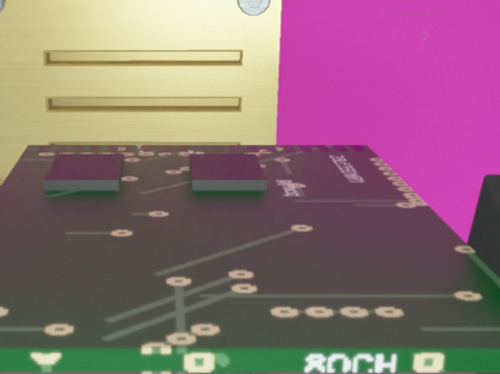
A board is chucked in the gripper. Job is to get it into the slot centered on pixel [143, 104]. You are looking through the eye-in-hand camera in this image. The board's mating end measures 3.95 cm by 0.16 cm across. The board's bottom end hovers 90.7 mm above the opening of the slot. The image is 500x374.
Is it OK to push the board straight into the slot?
Not yet. Tilt the board's back end 2.3° left, pivoting on its tip. Move the board 11.9 mm left and 8.4 mm toward the bottom of the picture. Then slide it straight in.
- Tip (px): x=197, y=151
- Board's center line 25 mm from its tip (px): x=206, y=206
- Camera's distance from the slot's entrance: 20.4 cm
